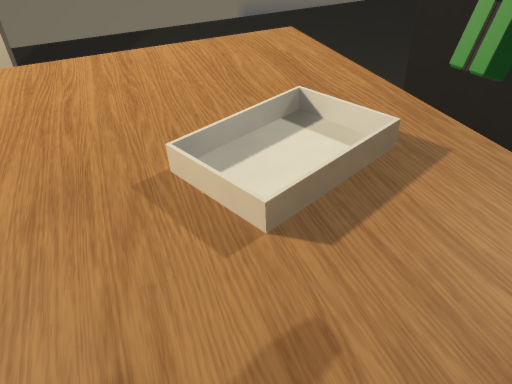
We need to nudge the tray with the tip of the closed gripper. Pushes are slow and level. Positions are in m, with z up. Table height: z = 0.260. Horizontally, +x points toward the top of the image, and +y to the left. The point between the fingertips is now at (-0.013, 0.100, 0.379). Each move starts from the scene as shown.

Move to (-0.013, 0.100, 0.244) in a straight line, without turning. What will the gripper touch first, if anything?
The table

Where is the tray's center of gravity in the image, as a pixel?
(285, 150)

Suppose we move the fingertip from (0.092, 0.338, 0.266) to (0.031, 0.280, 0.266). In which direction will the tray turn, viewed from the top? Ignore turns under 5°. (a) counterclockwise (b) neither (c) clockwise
a

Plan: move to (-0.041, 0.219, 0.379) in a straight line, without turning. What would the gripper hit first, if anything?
Nothing

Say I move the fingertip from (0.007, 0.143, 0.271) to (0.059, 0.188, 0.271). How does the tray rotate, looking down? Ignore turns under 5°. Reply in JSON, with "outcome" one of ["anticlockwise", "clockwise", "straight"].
{"outcome": "straight"}

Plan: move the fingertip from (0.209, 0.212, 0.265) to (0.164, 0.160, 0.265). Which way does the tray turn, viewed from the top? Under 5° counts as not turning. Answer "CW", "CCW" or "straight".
CW

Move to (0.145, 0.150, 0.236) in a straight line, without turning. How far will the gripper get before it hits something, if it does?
About 0.130 m

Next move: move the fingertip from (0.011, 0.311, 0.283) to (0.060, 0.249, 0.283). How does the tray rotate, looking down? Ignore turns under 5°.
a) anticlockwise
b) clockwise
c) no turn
c

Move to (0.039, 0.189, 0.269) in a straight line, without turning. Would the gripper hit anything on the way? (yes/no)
yes

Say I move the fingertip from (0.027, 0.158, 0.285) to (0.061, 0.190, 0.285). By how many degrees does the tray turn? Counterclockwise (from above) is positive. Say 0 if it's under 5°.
0

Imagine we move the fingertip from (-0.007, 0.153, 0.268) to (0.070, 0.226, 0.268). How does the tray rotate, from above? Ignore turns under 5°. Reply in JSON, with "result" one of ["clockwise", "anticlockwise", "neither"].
{"result": "clockwise"}

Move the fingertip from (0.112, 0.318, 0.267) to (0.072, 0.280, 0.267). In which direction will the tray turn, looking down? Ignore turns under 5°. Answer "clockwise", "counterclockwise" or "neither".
counterclockwise
